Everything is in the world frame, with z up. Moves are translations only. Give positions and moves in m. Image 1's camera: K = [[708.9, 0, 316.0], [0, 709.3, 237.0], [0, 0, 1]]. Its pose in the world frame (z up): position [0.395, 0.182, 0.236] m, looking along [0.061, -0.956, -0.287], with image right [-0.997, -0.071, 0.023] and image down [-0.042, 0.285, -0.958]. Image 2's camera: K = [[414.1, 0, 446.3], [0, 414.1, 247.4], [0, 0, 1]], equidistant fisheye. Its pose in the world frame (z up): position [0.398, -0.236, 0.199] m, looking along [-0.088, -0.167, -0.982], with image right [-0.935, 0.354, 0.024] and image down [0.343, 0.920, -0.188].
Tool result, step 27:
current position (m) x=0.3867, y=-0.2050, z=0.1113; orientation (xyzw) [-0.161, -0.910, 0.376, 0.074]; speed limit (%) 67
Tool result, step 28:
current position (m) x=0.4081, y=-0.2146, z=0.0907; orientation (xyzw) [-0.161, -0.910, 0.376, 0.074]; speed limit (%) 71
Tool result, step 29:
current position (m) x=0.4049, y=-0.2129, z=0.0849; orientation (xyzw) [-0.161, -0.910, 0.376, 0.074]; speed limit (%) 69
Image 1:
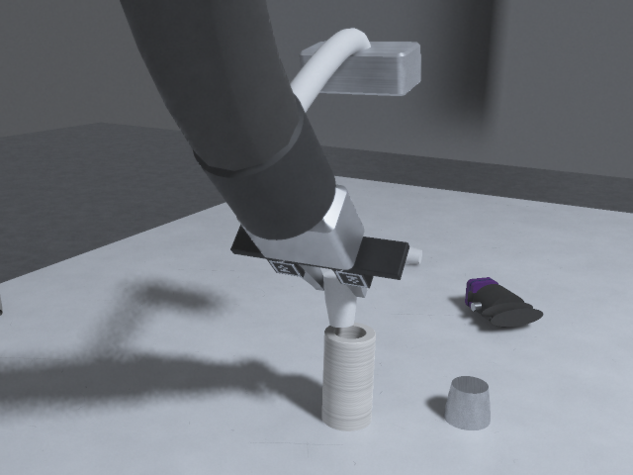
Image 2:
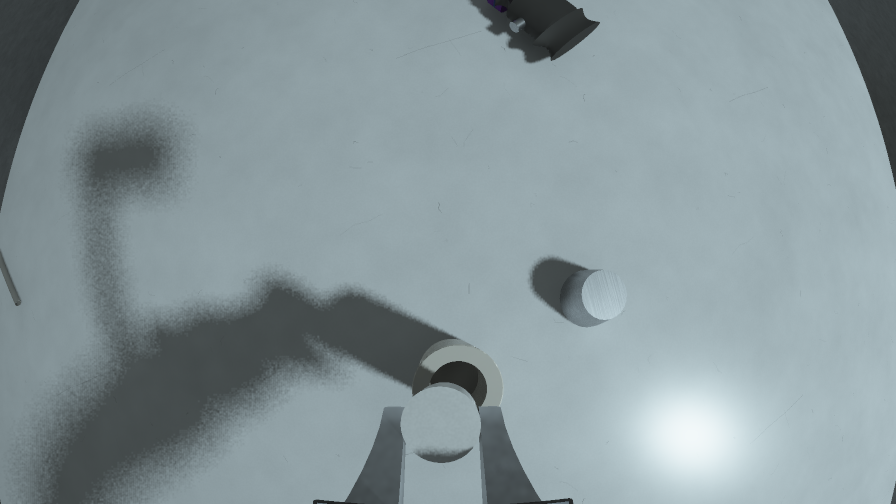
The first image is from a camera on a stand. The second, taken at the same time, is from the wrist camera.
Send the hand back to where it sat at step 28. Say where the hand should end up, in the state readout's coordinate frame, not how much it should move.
x=0.4081, y=-0.2146, z=0.0907
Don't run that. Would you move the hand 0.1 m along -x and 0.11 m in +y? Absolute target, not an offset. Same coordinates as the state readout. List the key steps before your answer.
Now at x=0.4049, y=-0.2129, z=0.0849
Move by x=-0.1000, y=0.1100, z=0.0000
x: 0.4049 - 0.1000 = 0.3049
y: -0.2129 + 0.1100 = -0.1029
z: 0.0849 + 0.0000 = 0.0849
So: x=0.3049, y=-0.1029, z=0.0849
